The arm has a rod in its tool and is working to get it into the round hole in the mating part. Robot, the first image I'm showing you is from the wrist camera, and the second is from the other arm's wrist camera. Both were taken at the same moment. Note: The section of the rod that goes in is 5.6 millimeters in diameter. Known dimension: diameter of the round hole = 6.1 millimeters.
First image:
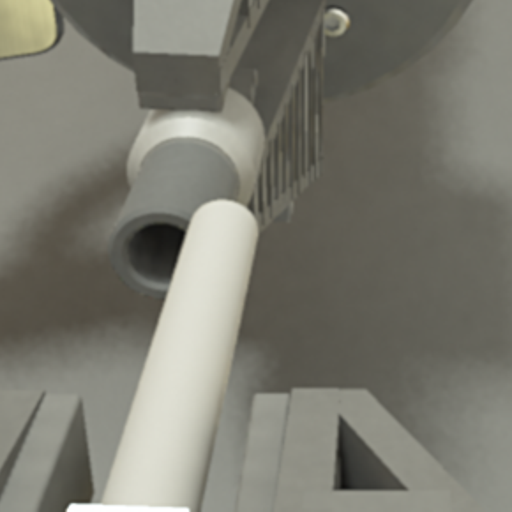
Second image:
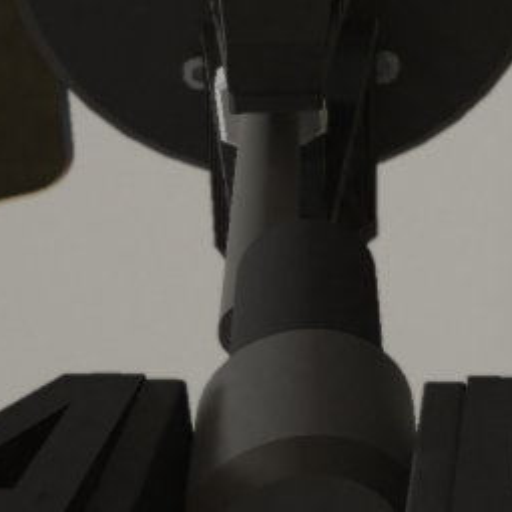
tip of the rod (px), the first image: [224, 229]
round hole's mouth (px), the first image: [162, 256]
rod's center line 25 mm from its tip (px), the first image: [167, 447]
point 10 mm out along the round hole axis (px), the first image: [136, 329]
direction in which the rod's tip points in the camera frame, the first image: [-0.03, -0.39, 0.92]
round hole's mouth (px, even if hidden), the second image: [307, 274]
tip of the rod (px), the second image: [257, 331]
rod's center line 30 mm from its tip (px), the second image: [270, 132]
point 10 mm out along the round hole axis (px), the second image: [307, 197]
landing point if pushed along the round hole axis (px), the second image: [257, 345]
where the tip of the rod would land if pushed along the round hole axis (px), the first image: [226, 220]

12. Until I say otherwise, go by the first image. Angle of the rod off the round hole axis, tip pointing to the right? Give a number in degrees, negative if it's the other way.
0

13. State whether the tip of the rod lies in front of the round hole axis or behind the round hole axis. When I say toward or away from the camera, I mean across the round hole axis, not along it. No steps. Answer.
in front

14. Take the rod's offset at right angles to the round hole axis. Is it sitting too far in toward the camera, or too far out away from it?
Too far in toward the camera

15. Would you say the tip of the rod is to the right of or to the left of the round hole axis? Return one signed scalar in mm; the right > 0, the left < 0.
4

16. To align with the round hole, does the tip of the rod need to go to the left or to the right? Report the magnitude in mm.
left, 4 mm
